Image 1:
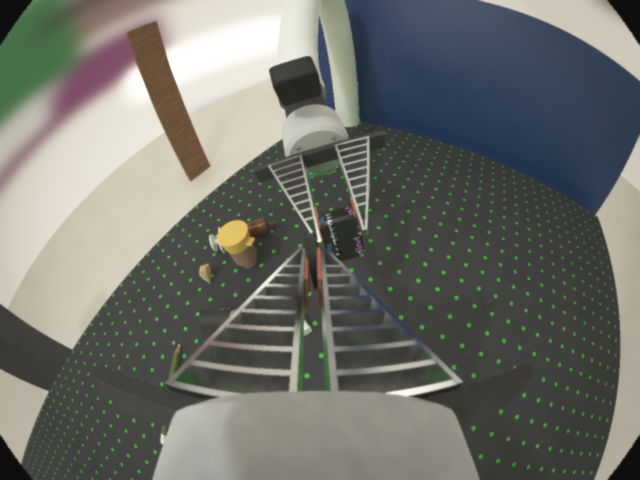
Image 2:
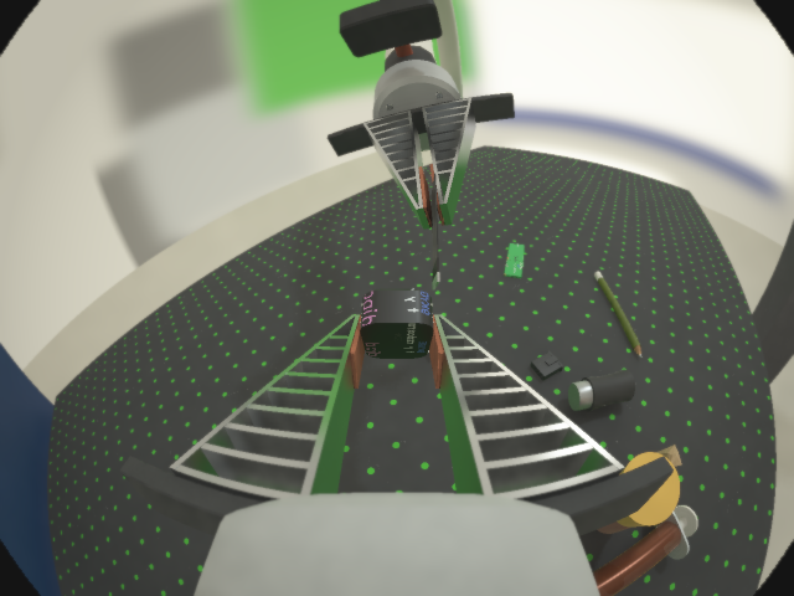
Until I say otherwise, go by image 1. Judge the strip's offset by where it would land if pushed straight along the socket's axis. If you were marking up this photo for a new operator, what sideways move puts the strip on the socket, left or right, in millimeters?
Right, 13 mm
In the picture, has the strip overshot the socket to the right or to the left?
It has overshot to the left.
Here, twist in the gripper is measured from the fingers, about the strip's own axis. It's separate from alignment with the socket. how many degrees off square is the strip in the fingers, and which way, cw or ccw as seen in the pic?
13° ccw
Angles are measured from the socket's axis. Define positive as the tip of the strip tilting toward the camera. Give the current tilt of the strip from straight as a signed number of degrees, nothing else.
-26
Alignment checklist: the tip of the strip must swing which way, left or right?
left
